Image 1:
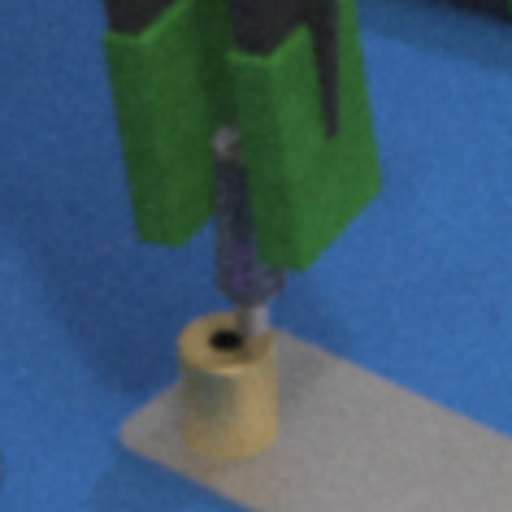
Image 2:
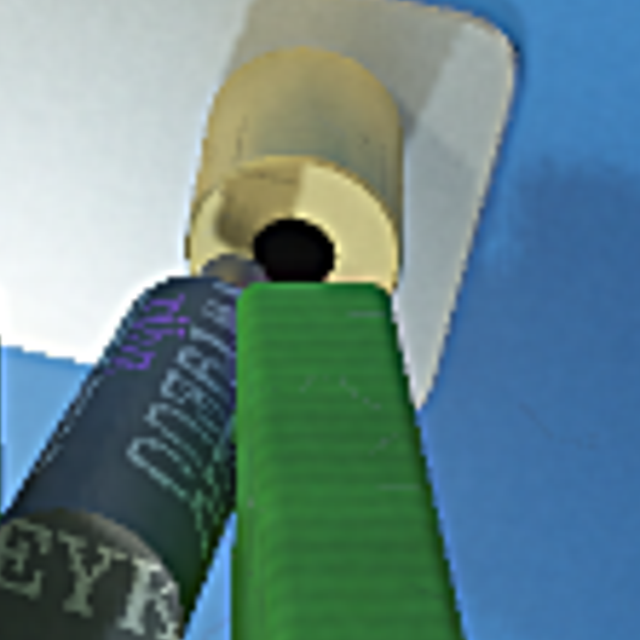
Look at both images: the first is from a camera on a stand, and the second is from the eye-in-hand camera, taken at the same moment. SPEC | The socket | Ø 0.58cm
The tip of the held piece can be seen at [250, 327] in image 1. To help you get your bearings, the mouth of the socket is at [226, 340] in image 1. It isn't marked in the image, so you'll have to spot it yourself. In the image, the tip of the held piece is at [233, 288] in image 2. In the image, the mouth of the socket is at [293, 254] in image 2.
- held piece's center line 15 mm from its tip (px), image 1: [250, 259]
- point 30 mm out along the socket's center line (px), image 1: [219, 176]
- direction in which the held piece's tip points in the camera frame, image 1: [-0.02, 0.73, 0.68]
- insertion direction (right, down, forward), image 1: [0.01, 0.85, 0.53]
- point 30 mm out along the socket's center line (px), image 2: [265, 552]
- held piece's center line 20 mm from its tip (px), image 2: [165, 426]
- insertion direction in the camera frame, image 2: [0.12, -0.34, 0.93]
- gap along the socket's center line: 3.1 mm
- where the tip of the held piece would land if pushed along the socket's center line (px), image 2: [236, 263]
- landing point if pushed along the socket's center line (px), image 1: [251, 343]
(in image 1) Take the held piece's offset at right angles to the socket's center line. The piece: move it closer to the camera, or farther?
Farther
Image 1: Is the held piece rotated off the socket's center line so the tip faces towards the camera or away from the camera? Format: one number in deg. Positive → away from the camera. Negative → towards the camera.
11
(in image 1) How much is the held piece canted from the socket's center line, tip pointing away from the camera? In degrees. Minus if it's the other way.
11
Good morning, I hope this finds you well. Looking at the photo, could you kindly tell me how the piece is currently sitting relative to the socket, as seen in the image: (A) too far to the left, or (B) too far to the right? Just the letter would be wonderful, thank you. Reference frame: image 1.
B
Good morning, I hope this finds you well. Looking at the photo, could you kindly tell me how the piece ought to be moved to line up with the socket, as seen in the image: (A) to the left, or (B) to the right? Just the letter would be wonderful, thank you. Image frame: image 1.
A
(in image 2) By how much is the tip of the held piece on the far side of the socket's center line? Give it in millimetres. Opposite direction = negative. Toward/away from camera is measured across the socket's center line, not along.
1.3
